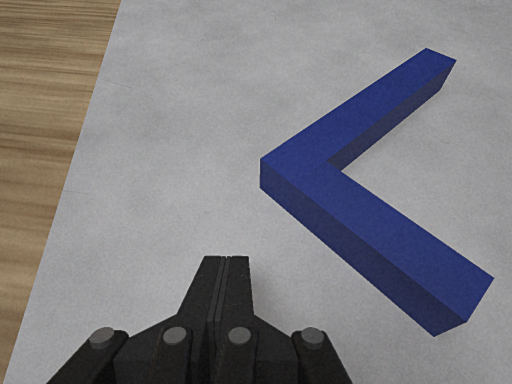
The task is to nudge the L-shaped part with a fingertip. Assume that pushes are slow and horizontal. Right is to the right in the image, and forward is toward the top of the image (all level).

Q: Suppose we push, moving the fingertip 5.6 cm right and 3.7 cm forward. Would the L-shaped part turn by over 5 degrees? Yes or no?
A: Yes

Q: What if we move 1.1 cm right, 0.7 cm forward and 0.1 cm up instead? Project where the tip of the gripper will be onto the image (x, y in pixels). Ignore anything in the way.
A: (258, 264)

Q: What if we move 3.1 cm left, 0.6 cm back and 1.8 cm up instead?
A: (114, 284)

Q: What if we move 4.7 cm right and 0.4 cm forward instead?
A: (360, 273)
